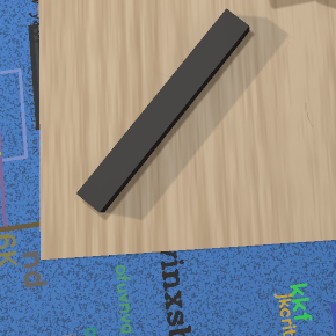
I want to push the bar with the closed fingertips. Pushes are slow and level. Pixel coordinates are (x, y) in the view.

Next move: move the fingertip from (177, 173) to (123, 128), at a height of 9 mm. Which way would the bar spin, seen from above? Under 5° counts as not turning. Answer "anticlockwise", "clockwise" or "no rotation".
clockwise
